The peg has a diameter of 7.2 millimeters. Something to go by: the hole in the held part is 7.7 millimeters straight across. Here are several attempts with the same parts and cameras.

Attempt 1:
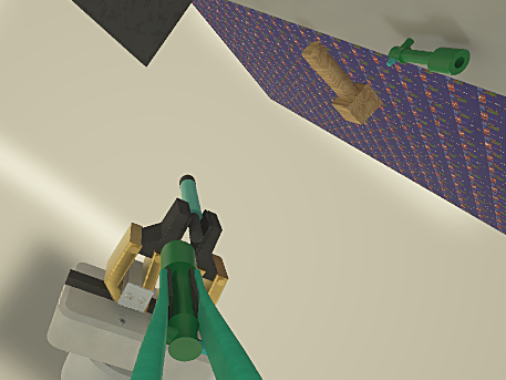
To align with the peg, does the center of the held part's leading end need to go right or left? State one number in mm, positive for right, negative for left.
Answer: +10.7
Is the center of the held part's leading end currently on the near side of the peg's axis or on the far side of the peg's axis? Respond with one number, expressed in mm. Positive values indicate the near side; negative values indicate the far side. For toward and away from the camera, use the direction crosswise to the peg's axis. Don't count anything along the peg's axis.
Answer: +2.0
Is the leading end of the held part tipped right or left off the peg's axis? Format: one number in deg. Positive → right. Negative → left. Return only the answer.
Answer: 0
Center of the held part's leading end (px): (177, 254)
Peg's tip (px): (196, 238)
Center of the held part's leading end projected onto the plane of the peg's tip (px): (176, 237)

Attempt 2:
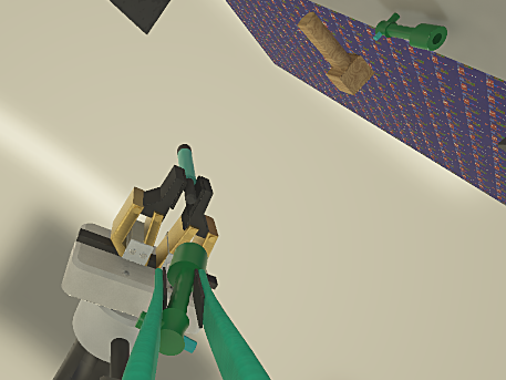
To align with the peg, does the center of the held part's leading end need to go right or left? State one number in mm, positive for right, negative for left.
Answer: +3.7
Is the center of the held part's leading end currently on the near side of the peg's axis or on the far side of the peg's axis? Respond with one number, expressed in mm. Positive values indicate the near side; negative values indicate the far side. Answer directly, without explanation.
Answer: +0.7
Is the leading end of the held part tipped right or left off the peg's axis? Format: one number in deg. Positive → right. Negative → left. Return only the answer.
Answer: +10
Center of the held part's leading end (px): (190, 256)
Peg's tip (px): (190, 200)
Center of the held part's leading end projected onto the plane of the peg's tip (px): (184, 200)

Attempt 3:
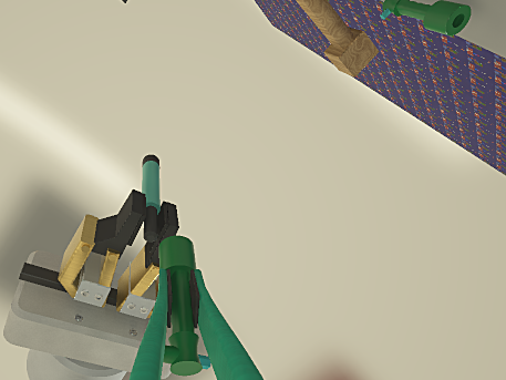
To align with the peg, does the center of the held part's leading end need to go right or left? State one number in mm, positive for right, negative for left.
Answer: -12.6
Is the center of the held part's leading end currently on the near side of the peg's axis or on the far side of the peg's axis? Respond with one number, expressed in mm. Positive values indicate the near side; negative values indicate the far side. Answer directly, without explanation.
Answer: -0.7
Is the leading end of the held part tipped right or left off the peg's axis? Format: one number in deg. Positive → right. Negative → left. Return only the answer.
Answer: -1
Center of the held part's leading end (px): (176, 247)
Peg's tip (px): (150, 238)
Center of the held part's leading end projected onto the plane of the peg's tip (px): (175, 238)

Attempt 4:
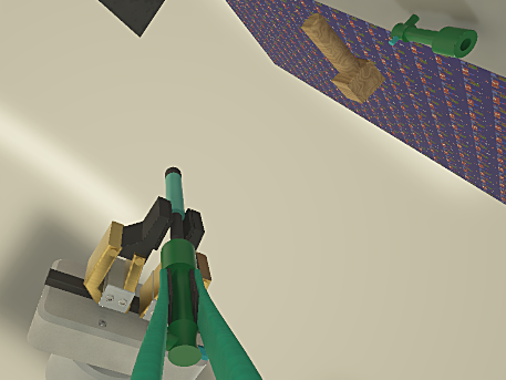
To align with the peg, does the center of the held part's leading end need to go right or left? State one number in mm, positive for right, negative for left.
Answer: 0.0
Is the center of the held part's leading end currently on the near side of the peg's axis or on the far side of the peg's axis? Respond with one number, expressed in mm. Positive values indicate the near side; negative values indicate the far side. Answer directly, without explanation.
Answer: 0.0
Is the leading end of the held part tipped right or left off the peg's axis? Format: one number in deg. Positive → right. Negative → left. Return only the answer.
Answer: 0
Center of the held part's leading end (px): (177, 252)
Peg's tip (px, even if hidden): (177, 241)
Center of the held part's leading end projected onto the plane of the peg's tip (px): (177, 241)

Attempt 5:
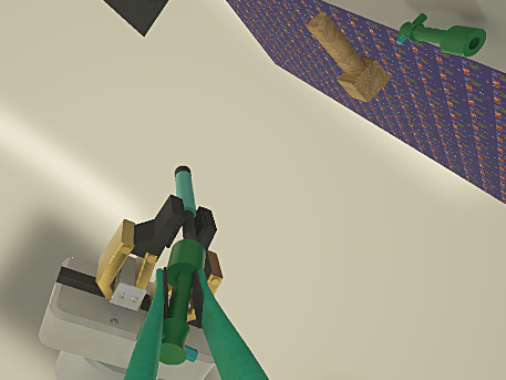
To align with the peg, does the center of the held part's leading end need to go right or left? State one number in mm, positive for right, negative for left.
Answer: +1.6
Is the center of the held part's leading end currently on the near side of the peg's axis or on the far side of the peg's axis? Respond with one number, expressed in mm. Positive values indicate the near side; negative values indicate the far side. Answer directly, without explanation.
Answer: -0.4
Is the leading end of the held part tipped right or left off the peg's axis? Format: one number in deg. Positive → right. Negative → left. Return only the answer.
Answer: +10
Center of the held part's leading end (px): (188, 252)
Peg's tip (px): (190, 239)
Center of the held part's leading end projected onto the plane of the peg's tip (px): (187, 240)
